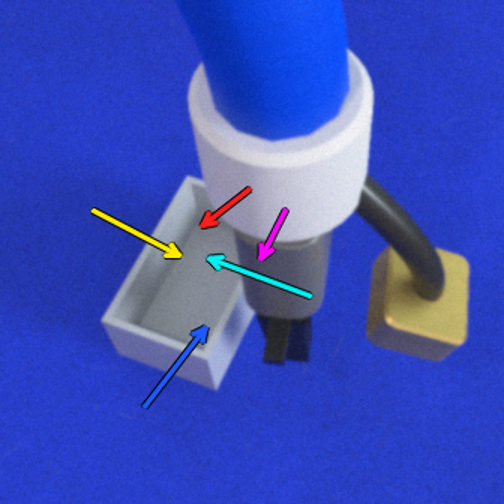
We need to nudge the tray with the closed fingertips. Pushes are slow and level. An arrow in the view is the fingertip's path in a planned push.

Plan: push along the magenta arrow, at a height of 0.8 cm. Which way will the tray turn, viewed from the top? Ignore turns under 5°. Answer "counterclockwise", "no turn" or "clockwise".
clockwise

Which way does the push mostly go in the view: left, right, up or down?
down
